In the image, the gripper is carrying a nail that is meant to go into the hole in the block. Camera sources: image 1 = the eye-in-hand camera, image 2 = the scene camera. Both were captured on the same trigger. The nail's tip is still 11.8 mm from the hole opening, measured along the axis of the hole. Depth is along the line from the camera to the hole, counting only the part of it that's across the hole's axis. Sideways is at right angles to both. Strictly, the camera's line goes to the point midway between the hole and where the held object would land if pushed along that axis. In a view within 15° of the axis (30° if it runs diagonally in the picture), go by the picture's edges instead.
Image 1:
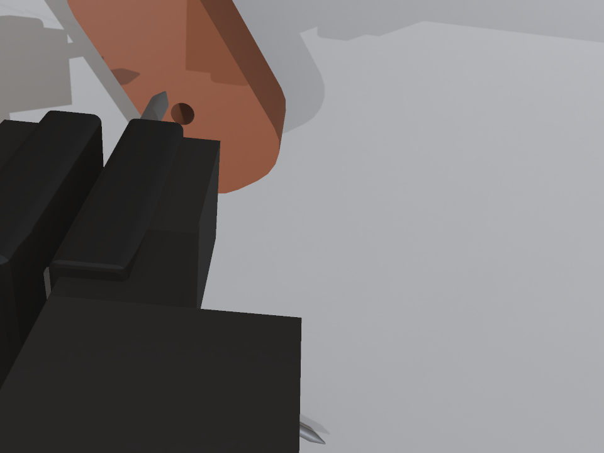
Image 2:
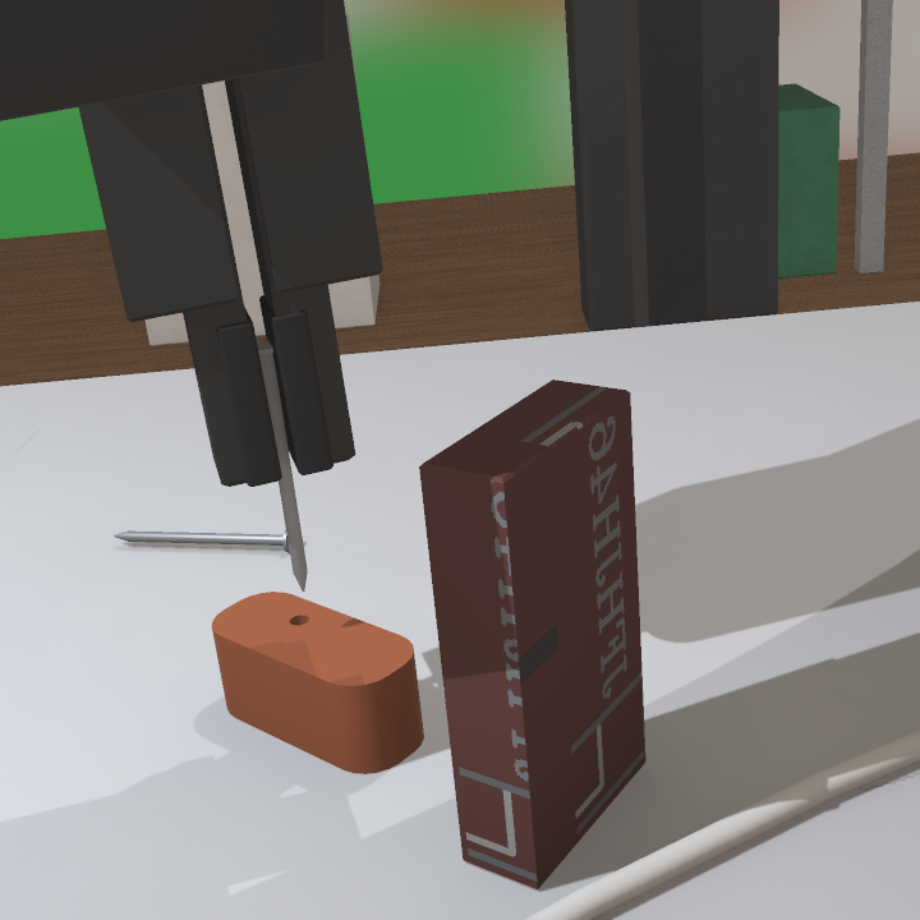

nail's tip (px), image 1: [165, 92]
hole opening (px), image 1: [182, 114]
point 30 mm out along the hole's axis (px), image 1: [148, 185]
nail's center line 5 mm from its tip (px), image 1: [159, 104]
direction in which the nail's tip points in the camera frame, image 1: [0.04, -0.55, 0.83]
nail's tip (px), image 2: [303, 591]
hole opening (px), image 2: [299, 620]
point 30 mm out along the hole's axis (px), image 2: [280, 502]
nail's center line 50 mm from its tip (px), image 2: [268, 374]
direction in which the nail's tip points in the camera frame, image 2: [0.10, 0.93, 0.35]
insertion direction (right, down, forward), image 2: [0.09, 0.92, 0.39]
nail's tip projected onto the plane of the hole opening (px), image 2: [310, 637]
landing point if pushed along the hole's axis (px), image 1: [177, 70]

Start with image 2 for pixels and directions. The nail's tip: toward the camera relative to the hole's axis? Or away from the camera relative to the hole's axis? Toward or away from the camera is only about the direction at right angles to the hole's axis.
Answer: toward

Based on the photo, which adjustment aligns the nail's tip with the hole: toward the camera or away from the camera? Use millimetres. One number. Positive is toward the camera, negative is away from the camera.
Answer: -8.6

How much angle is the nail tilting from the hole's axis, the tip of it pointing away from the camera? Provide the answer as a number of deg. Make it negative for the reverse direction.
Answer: -3

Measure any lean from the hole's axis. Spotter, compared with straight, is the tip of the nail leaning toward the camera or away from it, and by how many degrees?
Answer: Toward the camera, 3°

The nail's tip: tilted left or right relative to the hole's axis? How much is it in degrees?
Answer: 0°
